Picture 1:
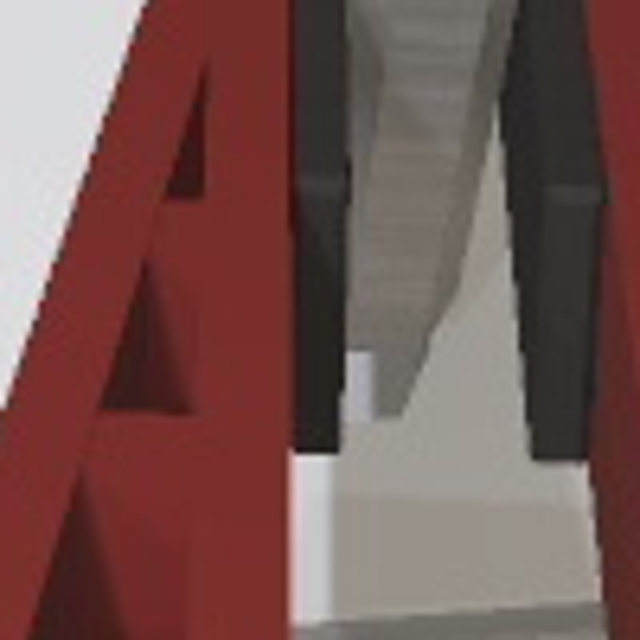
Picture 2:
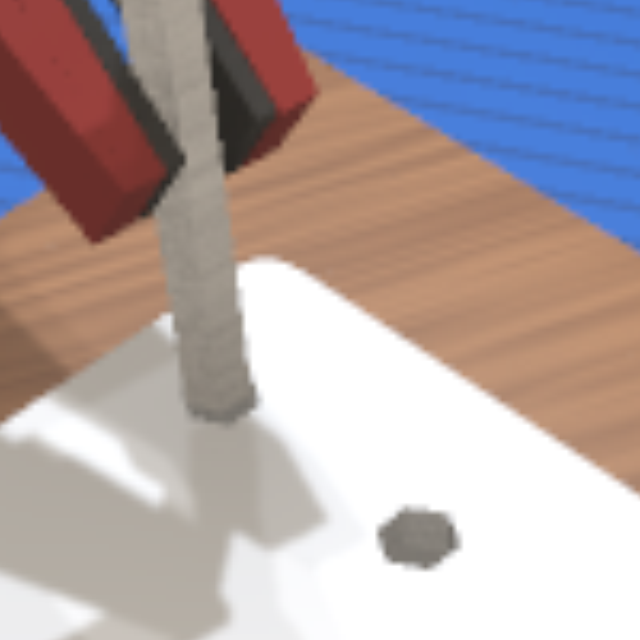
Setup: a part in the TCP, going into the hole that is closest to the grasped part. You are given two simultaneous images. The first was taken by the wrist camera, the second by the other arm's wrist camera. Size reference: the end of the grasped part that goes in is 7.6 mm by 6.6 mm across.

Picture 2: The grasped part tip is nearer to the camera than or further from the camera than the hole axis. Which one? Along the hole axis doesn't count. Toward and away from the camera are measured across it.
Nearer

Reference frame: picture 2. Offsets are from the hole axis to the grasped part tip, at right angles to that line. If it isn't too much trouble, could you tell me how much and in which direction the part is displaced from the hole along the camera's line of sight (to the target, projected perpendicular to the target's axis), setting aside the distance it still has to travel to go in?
2.5 mm toward the camera

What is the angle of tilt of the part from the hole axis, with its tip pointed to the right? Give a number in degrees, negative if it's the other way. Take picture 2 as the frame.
1.0

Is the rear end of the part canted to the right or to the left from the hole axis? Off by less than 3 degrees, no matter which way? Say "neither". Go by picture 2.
neither

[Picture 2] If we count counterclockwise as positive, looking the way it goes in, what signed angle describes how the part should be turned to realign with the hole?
7.0°

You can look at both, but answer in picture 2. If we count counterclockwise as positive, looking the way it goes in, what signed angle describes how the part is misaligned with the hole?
-7.0°

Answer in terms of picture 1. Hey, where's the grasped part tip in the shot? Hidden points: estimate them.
(381, 292)

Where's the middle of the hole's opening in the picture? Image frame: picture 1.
(350, 352)

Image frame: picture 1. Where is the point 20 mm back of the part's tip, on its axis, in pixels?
(406, 143)

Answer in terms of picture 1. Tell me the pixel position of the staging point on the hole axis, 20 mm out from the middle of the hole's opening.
(362, 210)

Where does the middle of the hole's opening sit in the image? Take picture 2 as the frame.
(221, 396)

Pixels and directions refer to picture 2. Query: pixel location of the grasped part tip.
(217, 388)

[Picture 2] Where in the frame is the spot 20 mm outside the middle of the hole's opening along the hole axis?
(202, 243)

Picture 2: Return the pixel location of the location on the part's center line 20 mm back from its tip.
(194, 233)

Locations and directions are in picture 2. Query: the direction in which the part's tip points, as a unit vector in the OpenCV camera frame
[0.03, 0.59, 0.81]

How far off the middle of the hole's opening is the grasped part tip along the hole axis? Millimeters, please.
3.6 mm

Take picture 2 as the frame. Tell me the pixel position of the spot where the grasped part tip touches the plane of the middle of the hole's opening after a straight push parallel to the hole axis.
(220, 414)

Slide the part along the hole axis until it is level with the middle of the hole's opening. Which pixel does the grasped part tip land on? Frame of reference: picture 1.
(379, 316)
